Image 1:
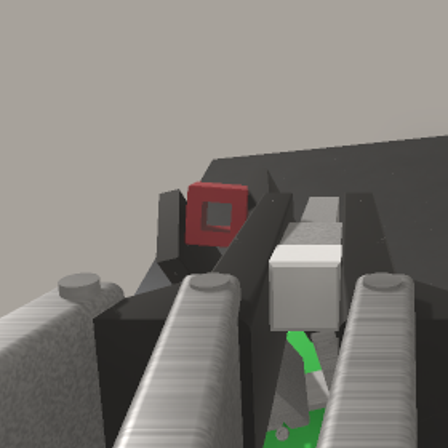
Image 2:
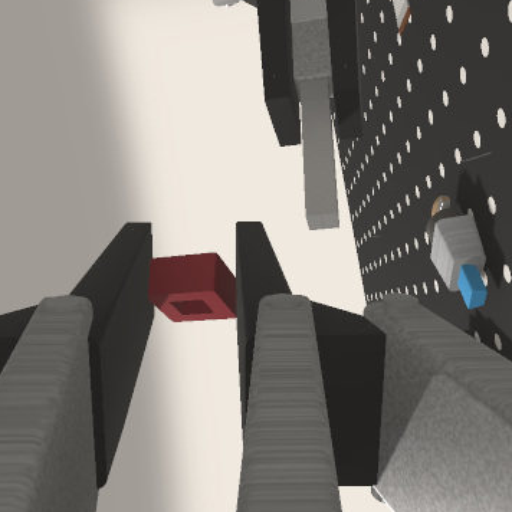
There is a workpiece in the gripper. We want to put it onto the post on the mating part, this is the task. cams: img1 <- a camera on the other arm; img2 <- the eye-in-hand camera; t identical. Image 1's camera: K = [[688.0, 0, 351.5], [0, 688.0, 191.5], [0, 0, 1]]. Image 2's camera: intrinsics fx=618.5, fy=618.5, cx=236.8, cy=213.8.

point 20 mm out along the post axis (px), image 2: [327, 307]
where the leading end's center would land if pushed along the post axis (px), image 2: [198, 226]
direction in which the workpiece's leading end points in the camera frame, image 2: [0.06, -0.86, 0.50]

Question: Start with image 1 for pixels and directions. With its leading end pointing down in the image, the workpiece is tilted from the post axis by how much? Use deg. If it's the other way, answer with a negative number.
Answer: -1.7
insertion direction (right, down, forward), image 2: [0.02, -0.87, 0.49]
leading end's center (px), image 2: [195, 269]
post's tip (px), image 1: [324, 211]
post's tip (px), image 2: [322, 222]
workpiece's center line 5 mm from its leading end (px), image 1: [219, 214]
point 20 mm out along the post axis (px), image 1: [327, 197]
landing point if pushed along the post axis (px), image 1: [207, 225]
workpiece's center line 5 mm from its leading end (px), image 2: [193, 291]

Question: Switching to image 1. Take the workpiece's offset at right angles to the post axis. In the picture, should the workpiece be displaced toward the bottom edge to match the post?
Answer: No

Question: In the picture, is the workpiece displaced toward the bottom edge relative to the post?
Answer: Yes

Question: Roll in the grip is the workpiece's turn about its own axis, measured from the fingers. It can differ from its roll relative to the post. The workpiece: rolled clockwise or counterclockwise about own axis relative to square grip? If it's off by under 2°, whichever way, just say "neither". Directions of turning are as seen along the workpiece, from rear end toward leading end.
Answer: counterclockwise

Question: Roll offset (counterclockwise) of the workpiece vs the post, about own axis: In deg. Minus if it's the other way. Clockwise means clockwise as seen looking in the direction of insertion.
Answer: 4.9

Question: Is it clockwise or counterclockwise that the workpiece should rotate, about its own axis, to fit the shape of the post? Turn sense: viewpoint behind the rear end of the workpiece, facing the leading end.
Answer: clockwise

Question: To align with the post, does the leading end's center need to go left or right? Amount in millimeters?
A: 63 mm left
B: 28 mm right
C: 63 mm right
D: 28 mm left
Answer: B

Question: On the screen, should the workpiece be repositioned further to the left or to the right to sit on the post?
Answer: It should be repositioned further to the right.
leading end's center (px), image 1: [216, 217]

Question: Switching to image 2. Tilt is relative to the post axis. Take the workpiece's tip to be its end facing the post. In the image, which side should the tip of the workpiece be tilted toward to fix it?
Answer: Left

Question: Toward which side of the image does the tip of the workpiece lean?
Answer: Right
